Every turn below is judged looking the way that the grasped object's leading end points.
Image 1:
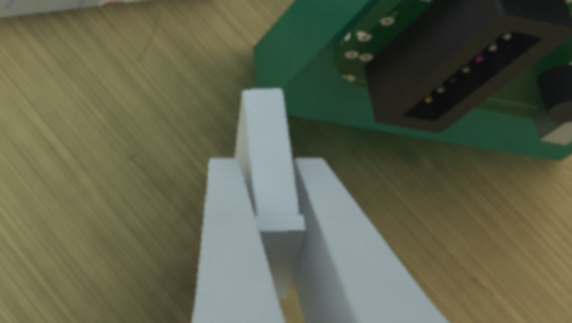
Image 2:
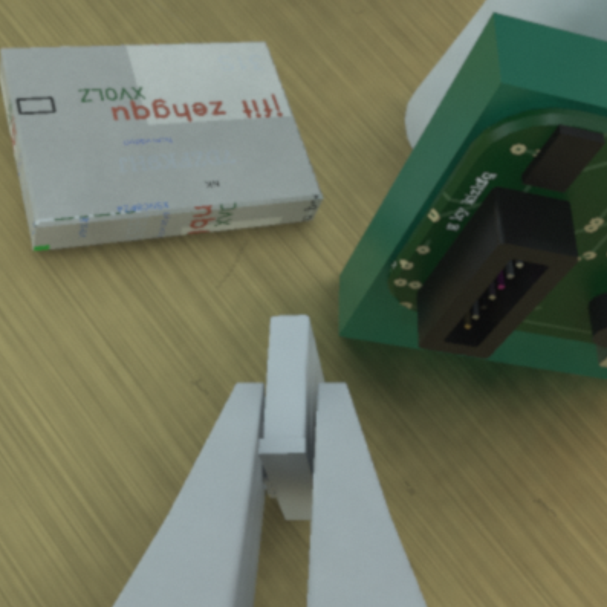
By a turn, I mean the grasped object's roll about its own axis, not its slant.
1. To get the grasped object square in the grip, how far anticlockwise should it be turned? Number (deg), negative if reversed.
-5
